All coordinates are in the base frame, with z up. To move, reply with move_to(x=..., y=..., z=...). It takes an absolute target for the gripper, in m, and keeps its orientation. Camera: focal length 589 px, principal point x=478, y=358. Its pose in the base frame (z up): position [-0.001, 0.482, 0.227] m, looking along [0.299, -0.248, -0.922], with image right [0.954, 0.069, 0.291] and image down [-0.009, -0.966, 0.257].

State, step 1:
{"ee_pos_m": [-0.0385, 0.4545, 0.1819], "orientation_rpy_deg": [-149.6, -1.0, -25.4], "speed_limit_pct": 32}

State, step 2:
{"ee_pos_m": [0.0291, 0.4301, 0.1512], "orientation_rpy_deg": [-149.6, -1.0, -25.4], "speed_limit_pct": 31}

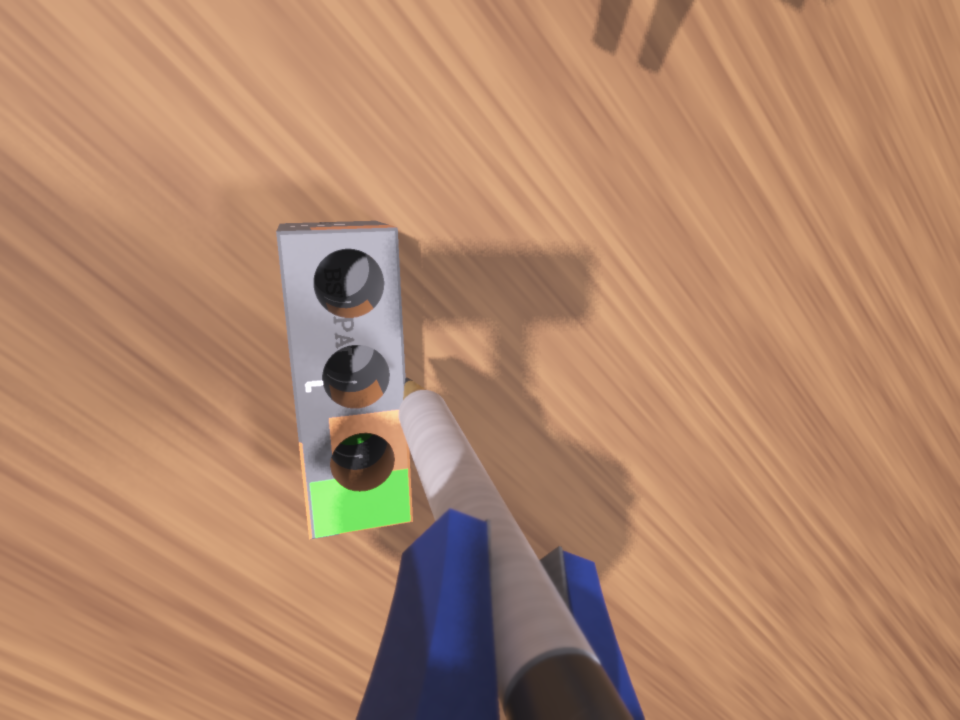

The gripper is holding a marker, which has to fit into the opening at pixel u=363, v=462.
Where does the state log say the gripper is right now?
[0.0291, 0.4301, 0.1512]
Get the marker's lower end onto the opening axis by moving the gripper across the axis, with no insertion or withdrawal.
move_to(x=0.0175, y=0.3999, z=0.1512)
